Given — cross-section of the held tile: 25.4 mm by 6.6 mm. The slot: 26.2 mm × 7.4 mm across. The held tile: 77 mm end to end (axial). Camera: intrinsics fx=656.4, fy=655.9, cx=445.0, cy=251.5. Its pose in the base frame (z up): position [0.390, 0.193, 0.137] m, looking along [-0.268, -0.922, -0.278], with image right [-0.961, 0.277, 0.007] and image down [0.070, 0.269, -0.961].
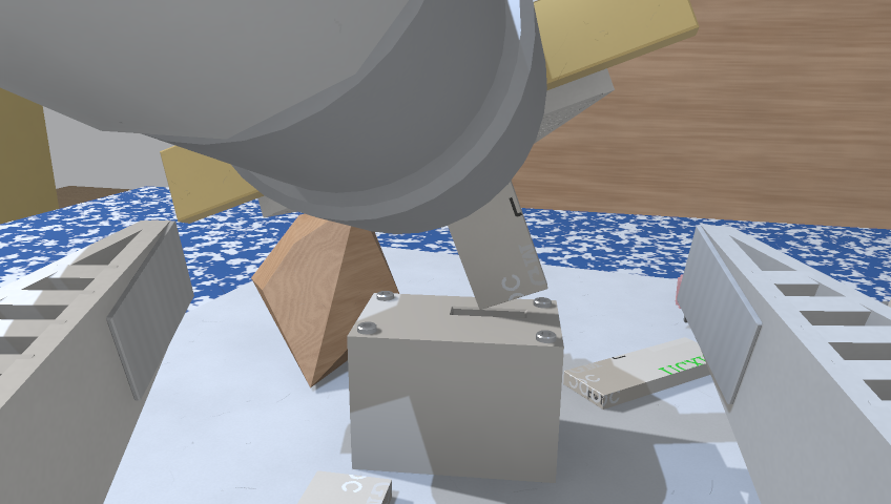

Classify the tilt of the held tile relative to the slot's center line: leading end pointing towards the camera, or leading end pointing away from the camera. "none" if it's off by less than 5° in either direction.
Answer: none
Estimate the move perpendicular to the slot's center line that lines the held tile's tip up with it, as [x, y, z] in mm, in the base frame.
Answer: [8.2, -3.1, 0.0]
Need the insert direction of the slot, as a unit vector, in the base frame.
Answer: [0.00, 0.00, -1.00]
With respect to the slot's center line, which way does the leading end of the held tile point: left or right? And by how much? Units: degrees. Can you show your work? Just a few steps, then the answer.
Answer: Leading end at (513, 296)
30 mm back along its center line: (485, 219)
If it were straight, that would be at (516, 214)
The difference has a component of 31.1 px left
At about 2.9 px/mm, that's 31.1 / 2.9 = 10.7 mm
Its tail end leans asin(10.7 / 30) = 21° that way, so its leading end points right
Answer: Right, 21°
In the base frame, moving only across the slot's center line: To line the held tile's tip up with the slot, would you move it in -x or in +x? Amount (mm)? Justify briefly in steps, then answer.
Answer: Move right ≈ -8.8 mm, along [-0.93, 0.36, 0.00]
Move away from the camera ≈ -0.1 mm, along [-0.36, -0.93, 0.00]
x: -8.8 × -0.93 + -0.1 × -0.36 = 8.2 mm
Answer: +x, 8.2 mm
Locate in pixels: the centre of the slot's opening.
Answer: (488, 312)
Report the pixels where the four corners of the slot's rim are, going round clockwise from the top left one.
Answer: (453, 306), (524, 310), (525, 317), (451, 314)
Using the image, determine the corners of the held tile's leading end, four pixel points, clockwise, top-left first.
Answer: (480, 303), (547, 282), (548, 289), (479, 310)
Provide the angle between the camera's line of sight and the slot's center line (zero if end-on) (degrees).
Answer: 69°
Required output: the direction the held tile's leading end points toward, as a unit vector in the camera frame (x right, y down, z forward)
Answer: [0.35, 0.91, 0.23]
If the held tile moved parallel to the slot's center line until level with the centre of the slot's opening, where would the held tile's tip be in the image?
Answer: (513, 313)
